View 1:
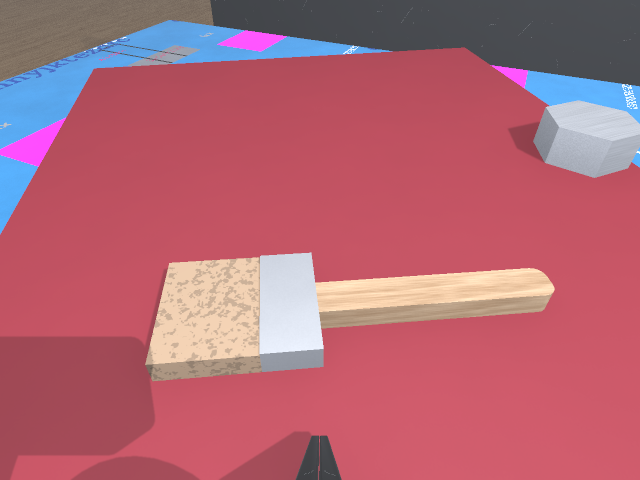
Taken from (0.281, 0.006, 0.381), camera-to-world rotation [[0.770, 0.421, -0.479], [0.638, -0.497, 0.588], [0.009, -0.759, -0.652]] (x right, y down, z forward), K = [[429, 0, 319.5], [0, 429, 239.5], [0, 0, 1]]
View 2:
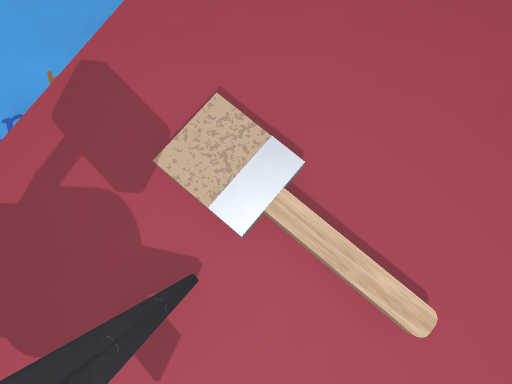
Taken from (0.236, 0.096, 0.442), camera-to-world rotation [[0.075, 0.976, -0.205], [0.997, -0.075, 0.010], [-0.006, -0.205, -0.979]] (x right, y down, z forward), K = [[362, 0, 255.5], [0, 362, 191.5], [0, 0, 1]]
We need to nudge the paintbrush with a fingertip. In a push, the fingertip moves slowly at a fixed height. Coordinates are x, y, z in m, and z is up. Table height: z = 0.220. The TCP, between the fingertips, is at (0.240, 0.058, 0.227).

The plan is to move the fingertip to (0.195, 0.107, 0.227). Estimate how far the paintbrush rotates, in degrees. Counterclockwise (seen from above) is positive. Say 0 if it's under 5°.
0
